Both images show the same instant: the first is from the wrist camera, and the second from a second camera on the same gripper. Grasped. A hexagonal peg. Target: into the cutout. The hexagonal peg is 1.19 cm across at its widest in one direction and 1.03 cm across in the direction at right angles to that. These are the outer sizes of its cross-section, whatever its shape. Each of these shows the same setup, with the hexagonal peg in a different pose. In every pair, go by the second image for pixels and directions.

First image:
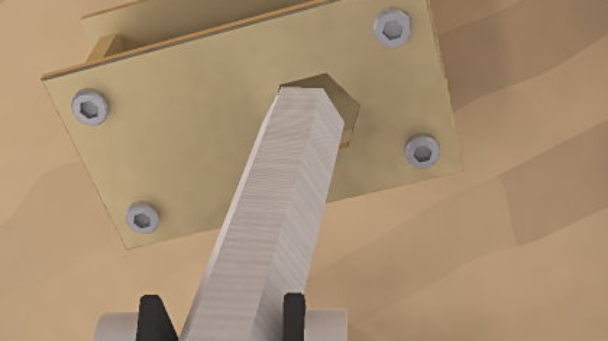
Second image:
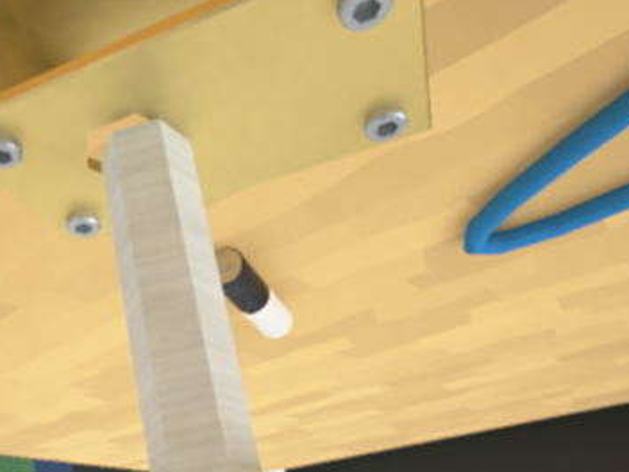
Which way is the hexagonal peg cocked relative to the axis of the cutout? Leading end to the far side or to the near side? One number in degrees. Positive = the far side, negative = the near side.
2

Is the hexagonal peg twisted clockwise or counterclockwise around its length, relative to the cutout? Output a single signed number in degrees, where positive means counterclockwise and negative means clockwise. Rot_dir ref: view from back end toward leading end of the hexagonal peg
-14

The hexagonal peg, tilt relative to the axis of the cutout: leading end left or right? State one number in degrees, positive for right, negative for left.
-5

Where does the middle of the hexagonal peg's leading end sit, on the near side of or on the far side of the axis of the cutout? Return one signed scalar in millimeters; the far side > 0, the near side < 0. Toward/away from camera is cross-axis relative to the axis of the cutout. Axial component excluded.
-0.6

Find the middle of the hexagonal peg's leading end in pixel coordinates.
(145, 153)

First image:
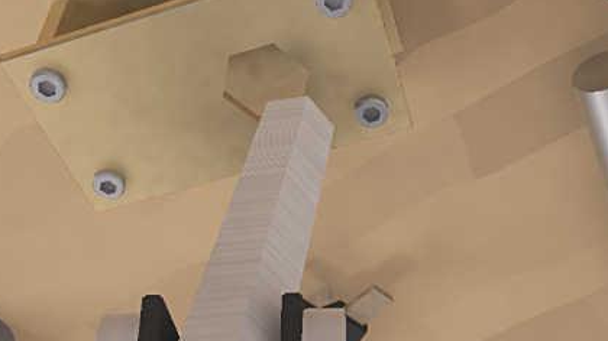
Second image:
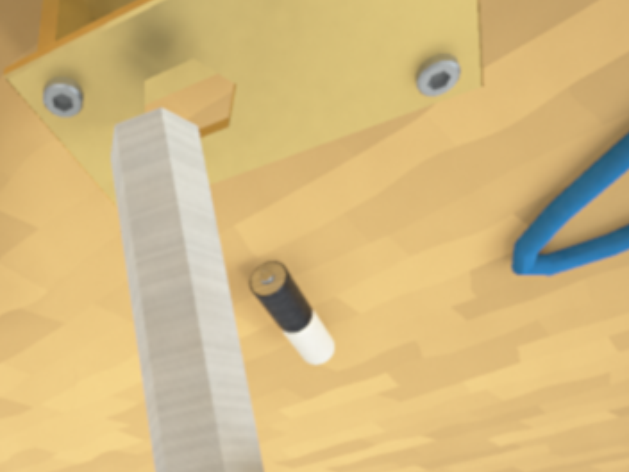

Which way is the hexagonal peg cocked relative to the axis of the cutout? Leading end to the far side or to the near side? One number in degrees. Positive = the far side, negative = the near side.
-8

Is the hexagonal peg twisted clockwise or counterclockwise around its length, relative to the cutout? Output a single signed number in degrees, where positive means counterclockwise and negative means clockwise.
-7

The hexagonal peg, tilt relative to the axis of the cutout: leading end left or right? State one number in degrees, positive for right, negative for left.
-7

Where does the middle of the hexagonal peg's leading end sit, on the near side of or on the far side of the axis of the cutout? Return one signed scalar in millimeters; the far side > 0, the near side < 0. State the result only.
-2.0

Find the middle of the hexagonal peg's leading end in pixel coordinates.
(153, 142)

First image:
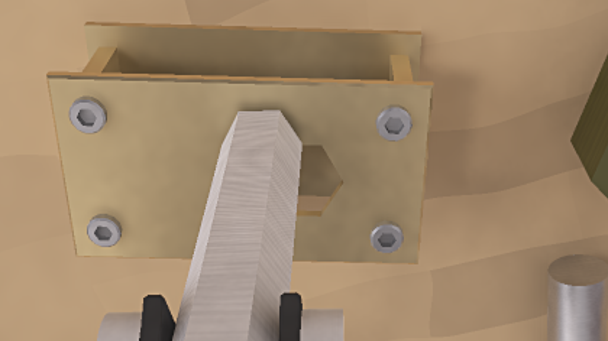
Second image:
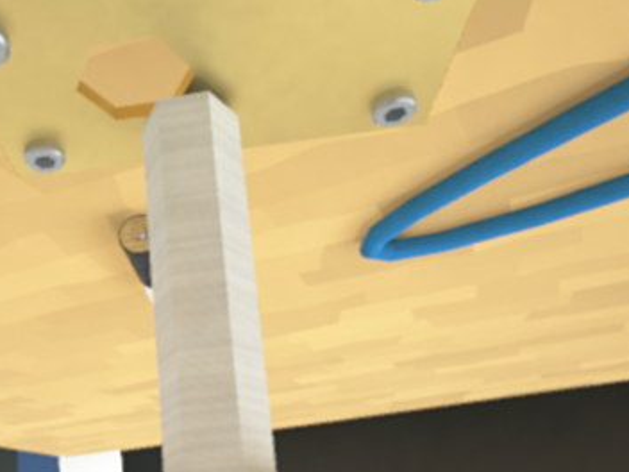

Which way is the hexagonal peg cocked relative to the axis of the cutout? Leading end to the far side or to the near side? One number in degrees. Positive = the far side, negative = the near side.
0

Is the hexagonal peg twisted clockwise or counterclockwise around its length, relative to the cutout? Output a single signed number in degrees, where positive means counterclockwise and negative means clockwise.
3

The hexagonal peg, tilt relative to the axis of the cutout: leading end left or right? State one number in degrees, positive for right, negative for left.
0

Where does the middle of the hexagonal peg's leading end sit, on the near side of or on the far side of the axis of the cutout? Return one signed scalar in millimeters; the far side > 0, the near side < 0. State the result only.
6.1

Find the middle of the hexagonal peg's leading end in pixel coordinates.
(189, 124)
